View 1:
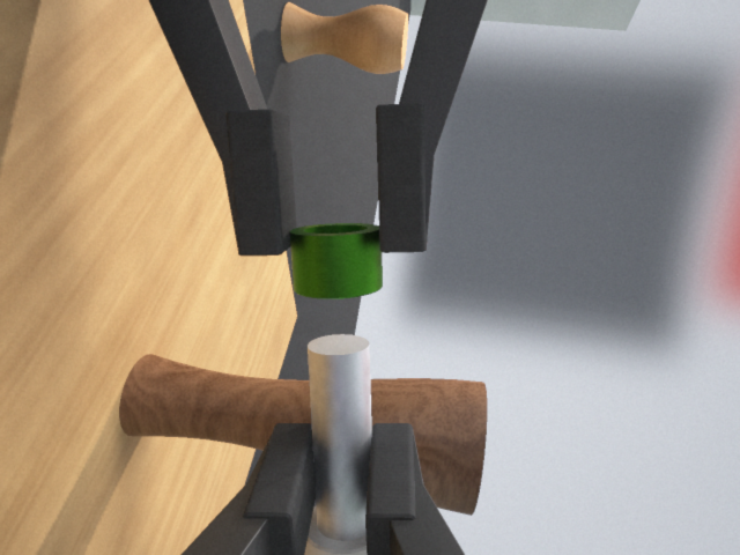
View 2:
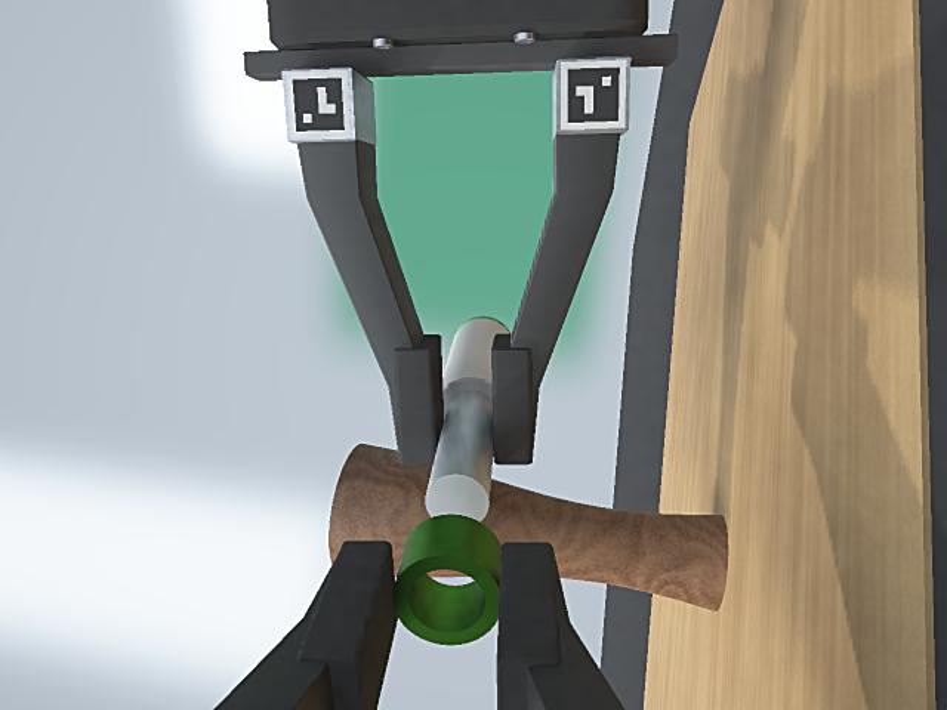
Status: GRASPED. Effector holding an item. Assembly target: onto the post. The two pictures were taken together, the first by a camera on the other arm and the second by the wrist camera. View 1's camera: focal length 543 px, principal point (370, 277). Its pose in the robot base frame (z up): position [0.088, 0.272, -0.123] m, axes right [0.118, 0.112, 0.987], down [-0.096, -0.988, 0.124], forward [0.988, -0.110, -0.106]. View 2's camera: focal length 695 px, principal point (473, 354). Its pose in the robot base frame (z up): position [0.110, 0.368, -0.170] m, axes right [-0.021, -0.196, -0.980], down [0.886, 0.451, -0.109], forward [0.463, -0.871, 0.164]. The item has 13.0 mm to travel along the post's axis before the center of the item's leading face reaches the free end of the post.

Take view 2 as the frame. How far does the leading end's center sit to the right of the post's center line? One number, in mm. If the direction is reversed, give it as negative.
1.2

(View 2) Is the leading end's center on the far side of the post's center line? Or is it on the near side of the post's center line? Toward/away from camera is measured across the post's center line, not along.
Far side

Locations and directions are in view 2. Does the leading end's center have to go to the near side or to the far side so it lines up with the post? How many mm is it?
5.7 mm to the near side

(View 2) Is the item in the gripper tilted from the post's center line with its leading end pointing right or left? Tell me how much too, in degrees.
0°
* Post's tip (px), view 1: (338, 344)
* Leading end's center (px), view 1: (338, 287)
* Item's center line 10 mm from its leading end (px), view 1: (336, 248)
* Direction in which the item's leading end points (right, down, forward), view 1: [0.03, 0.97, 0.22]
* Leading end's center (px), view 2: (453, 556)
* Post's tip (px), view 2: (456, 502)
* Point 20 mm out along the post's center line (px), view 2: (448, 553)
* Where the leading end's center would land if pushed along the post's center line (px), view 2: (458, 523)
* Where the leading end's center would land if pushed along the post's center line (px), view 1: (340, 336)
